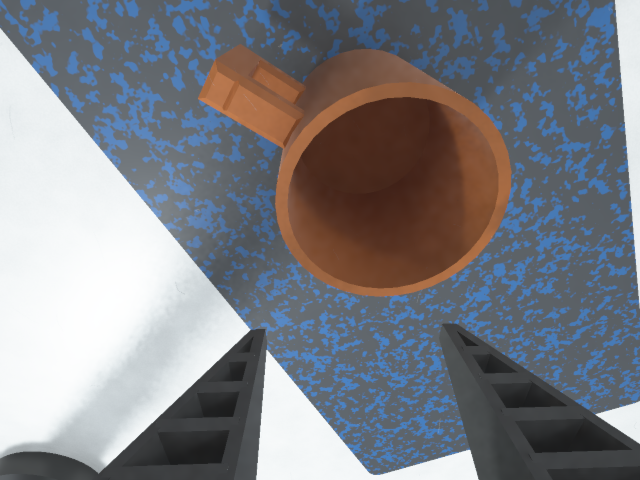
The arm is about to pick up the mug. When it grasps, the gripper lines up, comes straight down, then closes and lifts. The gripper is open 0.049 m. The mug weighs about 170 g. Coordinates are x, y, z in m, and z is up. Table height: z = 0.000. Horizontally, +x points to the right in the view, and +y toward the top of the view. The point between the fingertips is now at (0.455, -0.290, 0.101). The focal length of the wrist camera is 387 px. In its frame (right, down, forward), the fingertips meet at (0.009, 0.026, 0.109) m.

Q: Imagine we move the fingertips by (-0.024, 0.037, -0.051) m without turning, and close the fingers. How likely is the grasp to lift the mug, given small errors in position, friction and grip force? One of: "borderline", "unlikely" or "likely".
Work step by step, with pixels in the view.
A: Open fingertips: (203, 147) and (346, 144)
Their height above the table: 0.050 m
Way in: clear.
The fingers overlap it by 0.029 m from their tips.
Width at the pads: 0.006 m
Once gripped, the pads press on it about 5° from head-on.
Weight: about 170 g
Center of mass: (358, 146), 0.026 m horizontally from the middle of where it's gripped
The pads can hold that.
Answer: likely
